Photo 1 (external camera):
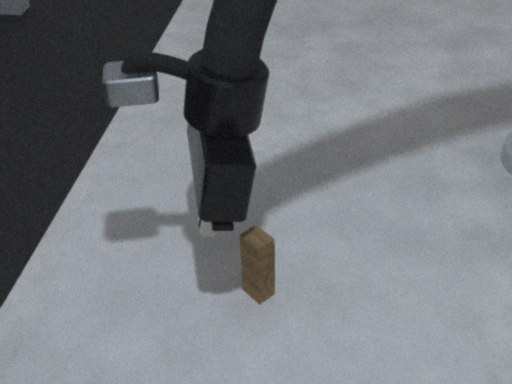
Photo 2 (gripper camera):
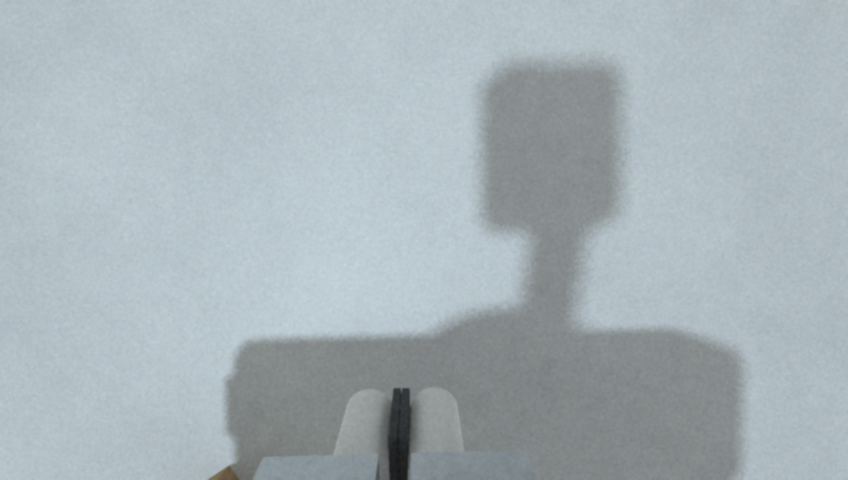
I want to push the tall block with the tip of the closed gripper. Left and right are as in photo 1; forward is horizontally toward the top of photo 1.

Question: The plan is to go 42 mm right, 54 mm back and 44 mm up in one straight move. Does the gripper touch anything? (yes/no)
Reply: yes
